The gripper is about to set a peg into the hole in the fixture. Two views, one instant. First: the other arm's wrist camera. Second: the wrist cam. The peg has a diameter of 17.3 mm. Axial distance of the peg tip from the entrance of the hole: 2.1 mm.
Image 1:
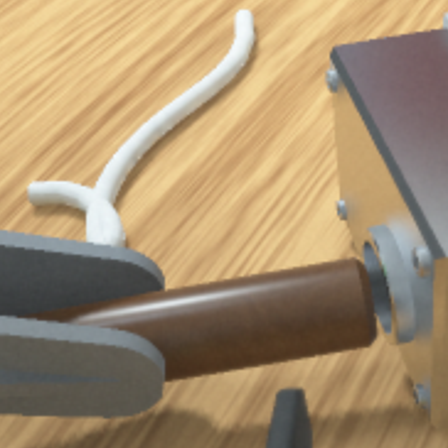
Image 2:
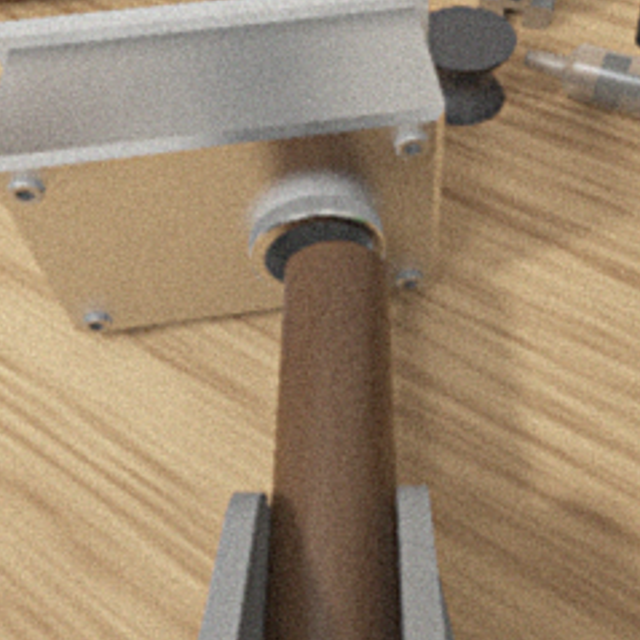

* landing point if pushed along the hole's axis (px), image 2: [335, 254]
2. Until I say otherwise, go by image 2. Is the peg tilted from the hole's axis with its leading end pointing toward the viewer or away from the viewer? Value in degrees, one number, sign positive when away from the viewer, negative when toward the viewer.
-2
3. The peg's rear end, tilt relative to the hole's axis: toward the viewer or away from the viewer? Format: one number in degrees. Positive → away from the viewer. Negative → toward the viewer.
+2
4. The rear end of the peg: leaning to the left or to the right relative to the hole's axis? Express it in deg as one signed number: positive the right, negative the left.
-7
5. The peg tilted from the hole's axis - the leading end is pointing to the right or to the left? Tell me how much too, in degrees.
7° right
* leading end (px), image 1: [370, 300]
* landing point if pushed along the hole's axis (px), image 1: [381, 297]
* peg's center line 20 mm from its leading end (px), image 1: [266, 318]
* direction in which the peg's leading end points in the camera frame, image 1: [0.98, -0.17, 0.12]
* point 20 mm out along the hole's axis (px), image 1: [275, 312]
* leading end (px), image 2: [336, 264]
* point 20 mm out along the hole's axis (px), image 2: [330, 360]
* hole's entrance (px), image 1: [377, 287]
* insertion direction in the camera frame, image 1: [0.95, -0.23, 0.23]
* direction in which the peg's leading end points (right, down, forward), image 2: [-0.03, -0.75, 0.66]
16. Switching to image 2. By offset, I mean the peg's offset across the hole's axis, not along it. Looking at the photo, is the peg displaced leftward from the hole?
No
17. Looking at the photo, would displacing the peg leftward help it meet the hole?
Yes
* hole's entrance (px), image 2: [318, 256]
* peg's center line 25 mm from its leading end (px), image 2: [335, 404]
